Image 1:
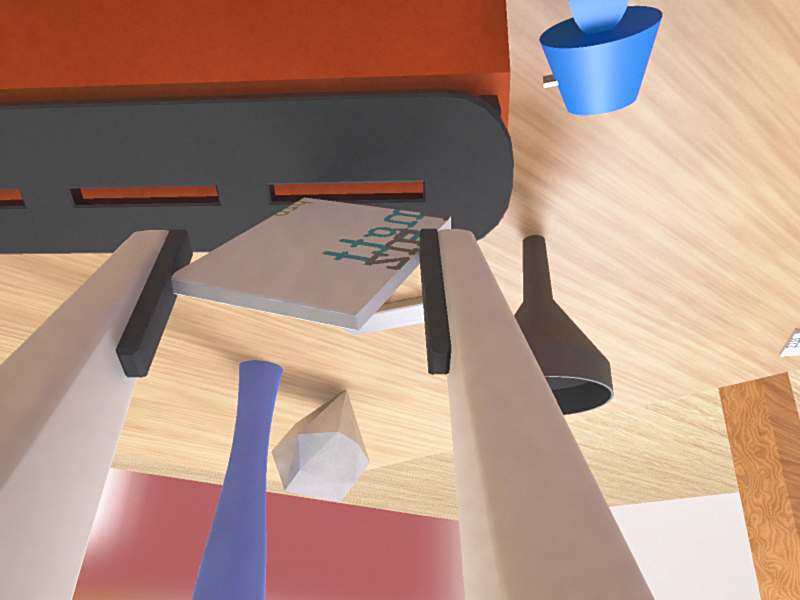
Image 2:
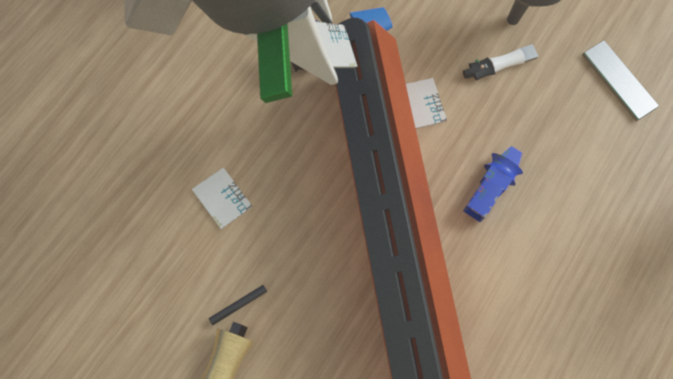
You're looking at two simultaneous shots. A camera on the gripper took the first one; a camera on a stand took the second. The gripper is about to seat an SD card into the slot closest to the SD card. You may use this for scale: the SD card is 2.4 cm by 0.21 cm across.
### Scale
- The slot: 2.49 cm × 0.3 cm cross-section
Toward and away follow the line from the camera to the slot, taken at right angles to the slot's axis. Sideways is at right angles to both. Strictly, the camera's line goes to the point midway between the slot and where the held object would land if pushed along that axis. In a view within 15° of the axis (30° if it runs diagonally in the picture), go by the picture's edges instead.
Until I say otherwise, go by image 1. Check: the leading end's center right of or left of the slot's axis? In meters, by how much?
Right, 0.005 m

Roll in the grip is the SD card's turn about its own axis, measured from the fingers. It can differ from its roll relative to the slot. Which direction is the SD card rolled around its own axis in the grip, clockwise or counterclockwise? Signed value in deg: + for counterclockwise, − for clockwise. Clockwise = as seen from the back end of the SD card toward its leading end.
0

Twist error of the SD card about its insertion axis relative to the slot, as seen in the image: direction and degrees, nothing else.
clockwise 2°

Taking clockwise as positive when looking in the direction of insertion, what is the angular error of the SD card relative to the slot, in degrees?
2°

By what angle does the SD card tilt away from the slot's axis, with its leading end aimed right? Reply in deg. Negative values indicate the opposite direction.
18

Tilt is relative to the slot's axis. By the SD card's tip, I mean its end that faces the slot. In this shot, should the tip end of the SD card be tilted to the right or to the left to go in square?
It should be tilted to the left.
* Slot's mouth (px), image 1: (345, 192)
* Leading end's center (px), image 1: (375, 213)
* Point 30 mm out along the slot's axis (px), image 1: (310, 287)
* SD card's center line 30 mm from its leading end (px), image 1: (267, 295)
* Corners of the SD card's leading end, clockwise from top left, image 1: (305, 197), (451, 216), (451, 230), (305, 210)
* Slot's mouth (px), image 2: (355, 59)
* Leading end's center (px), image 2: (349, 46)
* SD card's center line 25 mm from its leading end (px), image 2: (326, 45)
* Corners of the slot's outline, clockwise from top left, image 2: (349, 41), (354, 39), (362, 78), (357, 80)
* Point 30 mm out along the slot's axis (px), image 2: (329, 40)
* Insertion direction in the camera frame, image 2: [0.48, 0.16, 0.86]
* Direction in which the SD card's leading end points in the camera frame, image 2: [0.48, -0.16, 0.86]
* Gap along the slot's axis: 0.007 m
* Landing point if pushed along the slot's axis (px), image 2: (355, 50)
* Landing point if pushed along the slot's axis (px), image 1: (379, 195)

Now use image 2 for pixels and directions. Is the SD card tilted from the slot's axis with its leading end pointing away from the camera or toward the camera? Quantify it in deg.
Away, 11 deg

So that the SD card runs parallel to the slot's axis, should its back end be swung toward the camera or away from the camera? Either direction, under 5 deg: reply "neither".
Away
